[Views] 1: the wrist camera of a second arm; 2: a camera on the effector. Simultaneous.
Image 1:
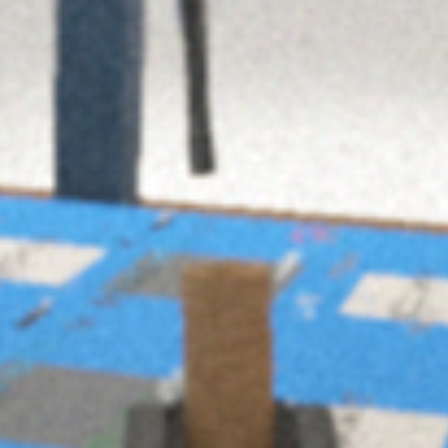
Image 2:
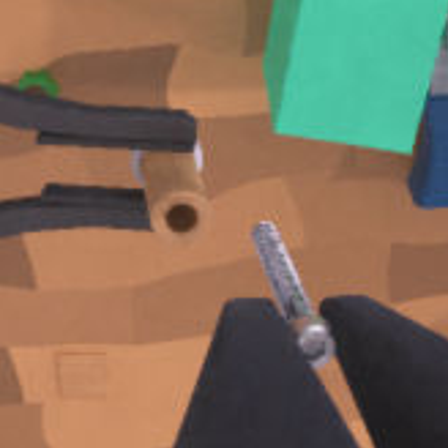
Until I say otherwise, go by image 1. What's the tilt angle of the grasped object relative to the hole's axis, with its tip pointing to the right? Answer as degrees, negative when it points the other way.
2
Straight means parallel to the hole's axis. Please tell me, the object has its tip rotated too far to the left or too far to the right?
Too far to the right.
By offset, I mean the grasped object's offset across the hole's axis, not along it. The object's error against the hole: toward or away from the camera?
Away
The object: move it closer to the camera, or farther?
Closer
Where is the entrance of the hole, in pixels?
(225,267)
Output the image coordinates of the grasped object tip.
(203,176)
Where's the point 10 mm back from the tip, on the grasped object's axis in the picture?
(197,88)
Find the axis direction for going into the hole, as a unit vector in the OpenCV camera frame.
[0.03, 1.00, 0.03]
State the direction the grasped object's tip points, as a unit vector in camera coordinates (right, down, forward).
[0.07, 1.00, 0.02]
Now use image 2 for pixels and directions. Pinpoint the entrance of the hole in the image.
(181,220)
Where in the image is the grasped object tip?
(263,233)
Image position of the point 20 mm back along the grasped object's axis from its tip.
(292,300)
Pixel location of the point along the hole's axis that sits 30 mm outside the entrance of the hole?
(206,326)
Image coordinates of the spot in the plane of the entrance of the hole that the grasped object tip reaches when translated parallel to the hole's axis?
(253,206)
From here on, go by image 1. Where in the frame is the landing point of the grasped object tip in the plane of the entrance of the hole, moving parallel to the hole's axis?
(206,254)
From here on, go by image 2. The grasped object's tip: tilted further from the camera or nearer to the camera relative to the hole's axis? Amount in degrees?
2 deg further
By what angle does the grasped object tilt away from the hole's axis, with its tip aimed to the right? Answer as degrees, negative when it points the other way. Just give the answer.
-1
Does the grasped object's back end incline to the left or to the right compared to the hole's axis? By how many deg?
1 deg right
